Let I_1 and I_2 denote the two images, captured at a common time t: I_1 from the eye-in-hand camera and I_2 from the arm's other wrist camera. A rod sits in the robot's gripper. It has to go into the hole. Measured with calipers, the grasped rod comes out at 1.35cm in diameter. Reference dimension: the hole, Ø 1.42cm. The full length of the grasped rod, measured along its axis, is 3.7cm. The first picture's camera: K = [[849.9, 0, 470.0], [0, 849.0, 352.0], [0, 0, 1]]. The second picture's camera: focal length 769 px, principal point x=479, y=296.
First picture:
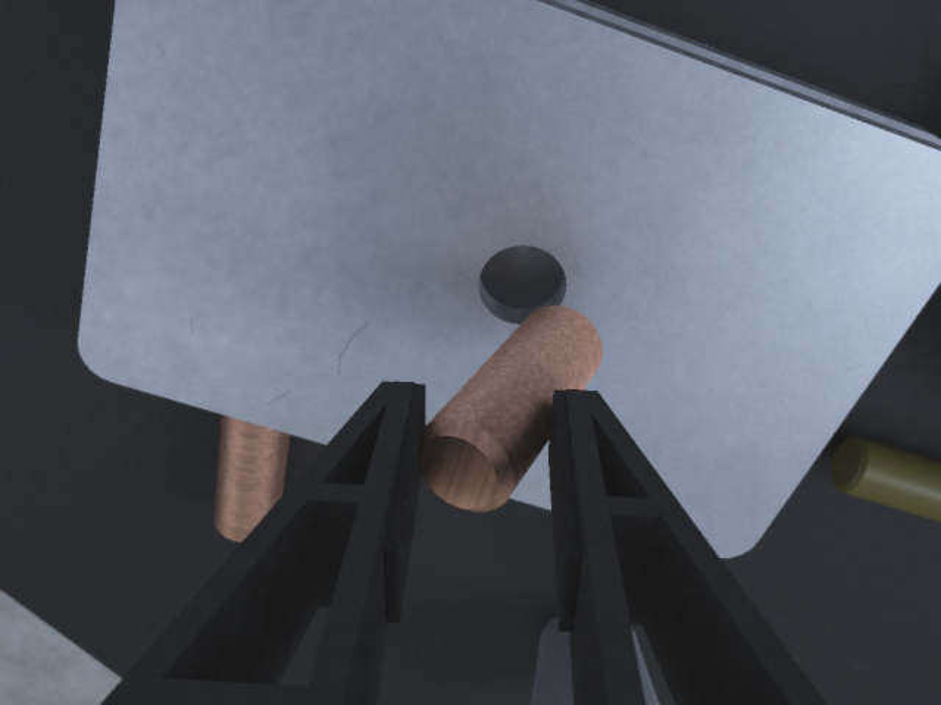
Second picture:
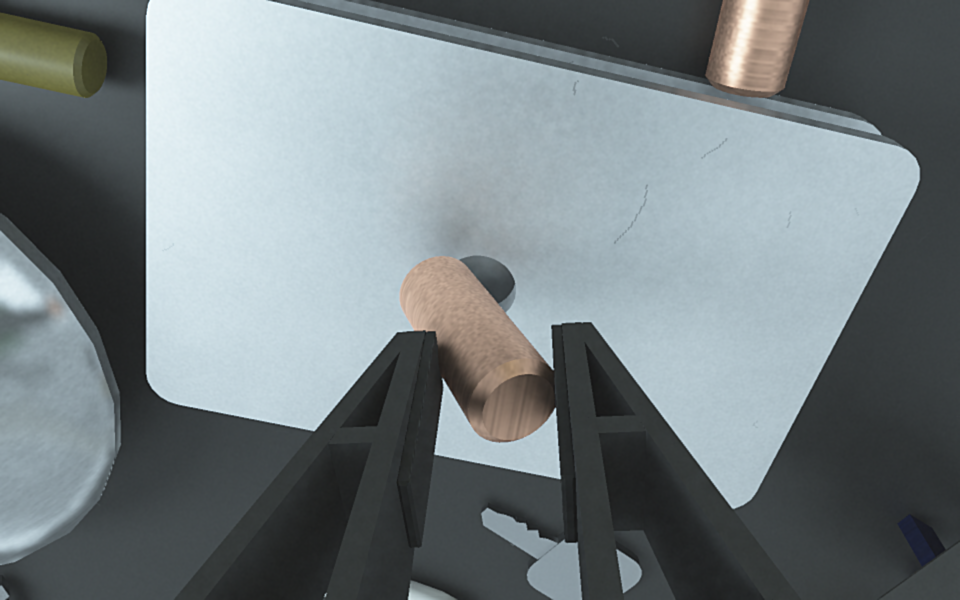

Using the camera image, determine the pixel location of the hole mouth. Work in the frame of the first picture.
x=522, y=286
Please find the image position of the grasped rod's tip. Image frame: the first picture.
x=564, y=341
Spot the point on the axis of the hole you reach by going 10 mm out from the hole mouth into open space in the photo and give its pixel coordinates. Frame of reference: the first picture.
x=522, y=315
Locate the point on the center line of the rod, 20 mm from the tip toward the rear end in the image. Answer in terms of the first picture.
x=513, y=403
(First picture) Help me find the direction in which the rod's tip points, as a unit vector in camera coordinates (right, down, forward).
[0.43, -0.44, 0.79]
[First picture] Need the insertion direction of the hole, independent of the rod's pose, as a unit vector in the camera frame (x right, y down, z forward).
[0.04, -0.51, 0.86]
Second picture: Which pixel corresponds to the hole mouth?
x=478, y=289
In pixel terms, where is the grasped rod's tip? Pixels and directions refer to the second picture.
x=434, y=288
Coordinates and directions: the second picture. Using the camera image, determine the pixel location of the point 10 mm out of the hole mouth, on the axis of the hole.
x=475, y=317
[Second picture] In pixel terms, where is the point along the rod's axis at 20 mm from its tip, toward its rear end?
x=474, y=344
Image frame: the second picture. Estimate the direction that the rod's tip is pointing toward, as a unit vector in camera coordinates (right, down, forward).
[-0.35, -0.44, 0.83]
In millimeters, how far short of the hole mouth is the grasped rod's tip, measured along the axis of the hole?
8 mm
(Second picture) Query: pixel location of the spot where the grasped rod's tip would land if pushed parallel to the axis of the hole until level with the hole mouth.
x=438, y=267
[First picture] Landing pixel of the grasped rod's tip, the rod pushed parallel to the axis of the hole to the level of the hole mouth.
x=561, y=316
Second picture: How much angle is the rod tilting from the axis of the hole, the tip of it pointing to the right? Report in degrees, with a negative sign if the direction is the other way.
-23
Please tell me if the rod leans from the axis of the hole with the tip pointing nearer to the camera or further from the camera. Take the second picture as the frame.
further
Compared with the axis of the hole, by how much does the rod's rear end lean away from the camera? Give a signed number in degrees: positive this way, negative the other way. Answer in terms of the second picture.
-5
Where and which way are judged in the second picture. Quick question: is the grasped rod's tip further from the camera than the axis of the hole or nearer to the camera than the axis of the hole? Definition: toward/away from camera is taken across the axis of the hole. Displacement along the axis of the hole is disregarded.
nearer
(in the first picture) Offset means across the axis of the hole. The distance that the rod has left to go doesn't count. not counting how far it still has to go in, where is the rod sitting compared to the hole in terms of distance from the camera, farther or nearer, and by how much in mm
farther, 6 mm
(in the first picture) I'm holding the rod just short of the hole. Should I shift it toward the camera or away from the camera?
I should shift it toward the camera.
